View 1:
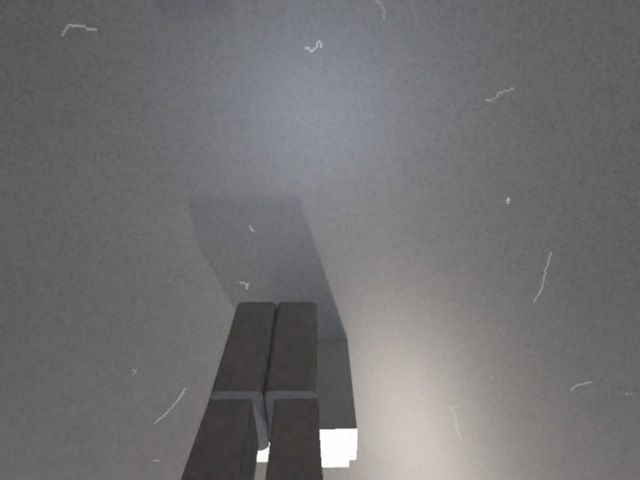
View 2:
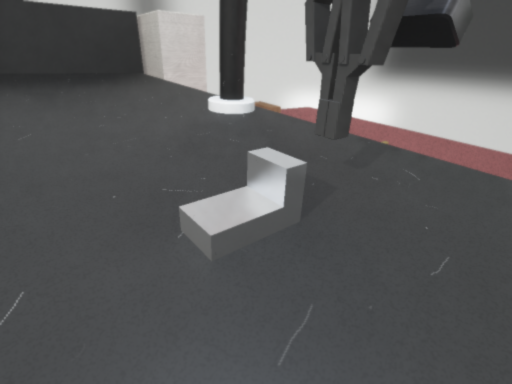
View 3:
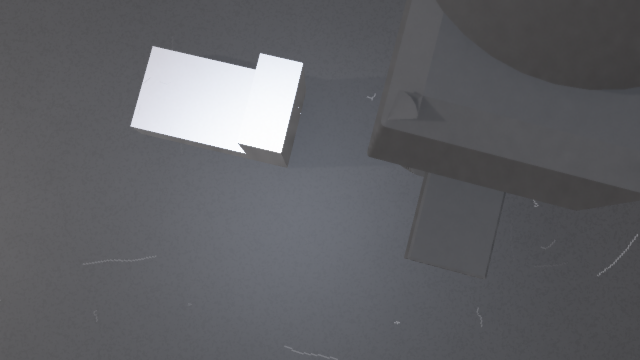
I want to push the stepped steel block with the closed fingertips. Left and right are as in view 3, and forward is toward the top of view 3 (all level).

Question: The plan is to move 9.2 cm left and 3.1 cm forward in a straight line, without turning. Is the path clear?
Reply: Yes.
